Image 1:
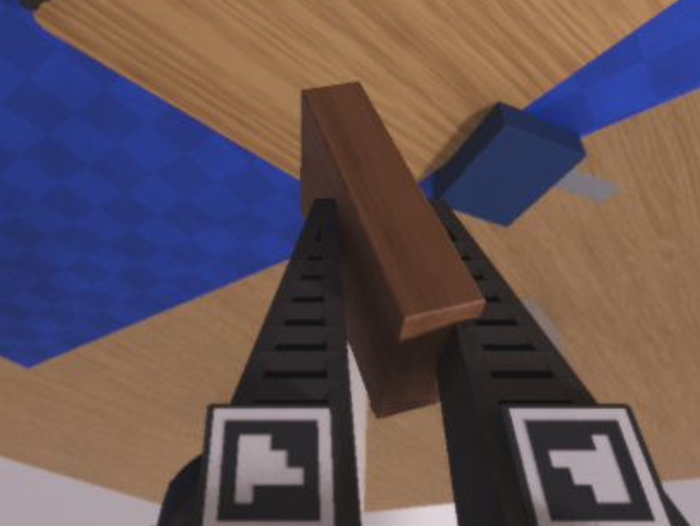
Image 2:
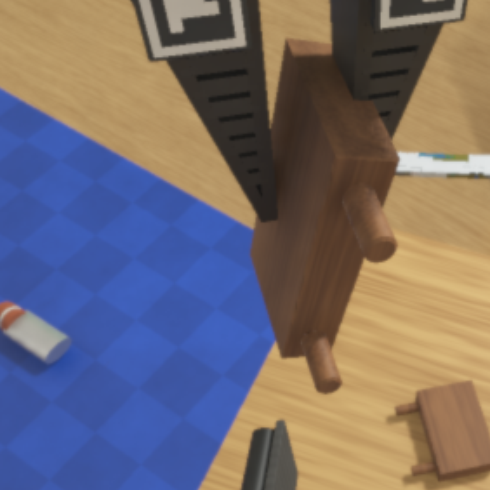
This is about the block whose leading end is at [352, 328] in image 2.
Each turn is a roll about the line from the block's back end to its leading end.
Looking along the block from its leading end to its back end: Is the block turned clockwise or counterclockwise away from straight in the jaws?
Clockwise
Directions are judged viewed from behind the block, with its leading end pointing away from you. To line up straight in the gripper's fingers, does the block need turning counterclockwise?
No
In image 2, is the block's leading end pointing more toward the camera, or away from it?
Toward
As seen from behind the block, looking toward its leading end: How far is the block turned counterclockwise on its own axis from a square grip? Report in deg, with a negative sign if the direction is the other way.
+15
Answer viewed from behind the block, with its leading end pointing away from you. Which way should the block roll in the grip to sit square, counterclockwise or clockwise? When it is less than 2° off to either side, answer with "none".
Clockwise
